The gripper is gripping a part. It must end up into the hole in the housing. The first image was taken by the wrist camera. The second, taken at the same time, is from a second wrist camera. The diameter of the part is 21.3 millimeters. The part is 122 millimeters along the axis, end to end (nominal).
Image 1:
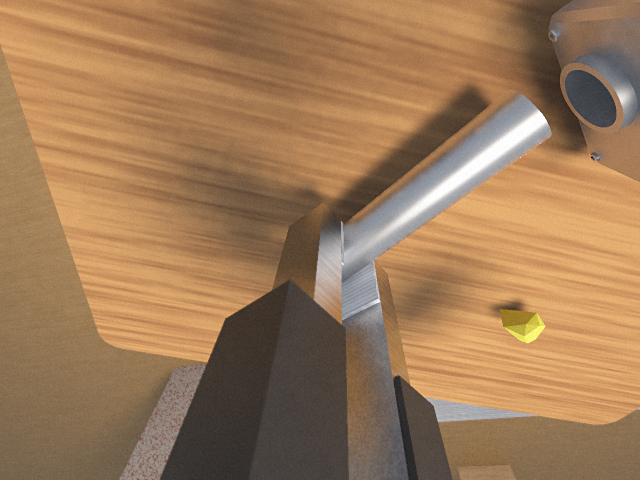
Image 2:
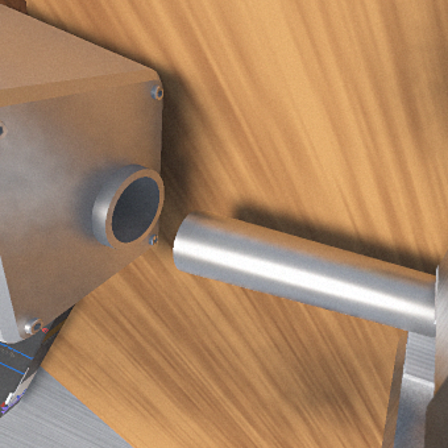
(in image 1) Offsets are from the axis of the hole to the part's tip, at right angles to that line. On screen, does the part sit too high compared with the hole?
Yes

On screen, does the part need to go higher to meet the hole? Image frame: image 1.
No

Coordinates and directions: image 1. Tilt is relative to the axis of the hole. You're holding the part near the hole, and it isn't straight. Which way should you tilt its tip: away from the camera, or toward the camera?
away

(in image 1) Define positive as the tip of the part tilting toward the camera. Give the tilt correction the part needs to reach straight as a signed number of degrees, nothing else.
-3

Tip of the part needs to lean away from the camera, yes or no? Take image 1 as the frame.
Yes

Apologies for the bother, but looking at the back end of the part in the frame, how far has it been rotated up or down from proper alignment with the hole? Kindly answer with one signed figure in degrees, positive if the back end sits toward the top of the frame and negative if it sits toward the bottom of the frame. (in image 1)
-5°
